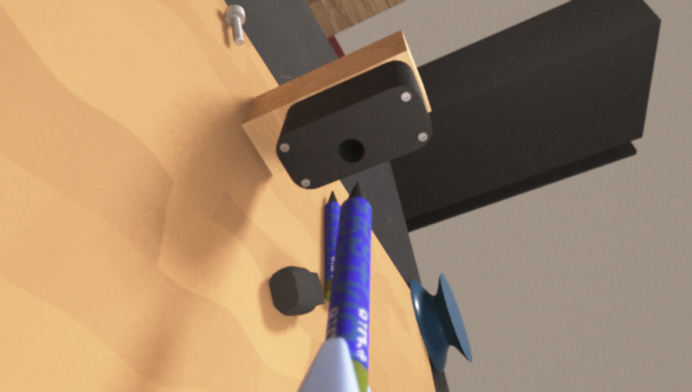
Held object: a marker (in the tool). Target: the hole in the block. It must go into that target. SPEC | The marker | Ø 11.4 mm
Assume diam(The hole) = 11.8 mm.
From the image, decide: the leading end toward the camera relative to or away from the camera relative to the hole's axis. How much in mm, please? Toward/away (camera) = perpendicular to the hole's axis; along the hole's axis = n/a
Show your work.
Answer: Leading end at (357, 183), hole at (351, 151)
Gap along the axis ≈ 28.9 mm
Pushed straight in, it lands at (357, 149)
Its miss has a component of 2.5 px toward the camera
Scale that way ≈ 2.0 px/mm
Offset = 2.5 / 2.0 = 1.2 mm
=> 1.2 mm toward
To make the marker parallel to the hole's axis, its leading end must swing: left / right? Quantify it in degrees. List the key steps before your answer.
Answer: Leading end at (357, 183)
50 mm back along its center line: (351, 271)
If it were straight, that would be at (357, 269)
The difference has a component of 5.6 px left
At about 3.29 px/mm, that's 5.6 / 3.29 = 1.7 mm
Its rear end leans asin(1.7 / 50) = 2° that way, so its leading end points right
=> 2° left
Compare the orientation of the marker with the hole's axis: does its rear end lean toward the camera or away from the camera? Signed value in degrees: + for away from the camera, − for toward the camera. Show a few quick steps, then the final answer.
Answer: Leading end at (357, 183)
50 mm back along its center line: (351, 271)
If it were straight, that would be at (357, 269)
The difference has a component of 1.6 px away from the camera
At about 2.47 px/mm, that's 1.6 / 2.47 = 0.6 mm
Its rear end leans asin(0.6 / 50) = 1° that way, so its leading end points toward the camera
=> +1
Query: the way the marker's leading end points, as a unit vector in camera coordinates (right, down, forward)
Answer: [0.06, -0.56, 0.83]
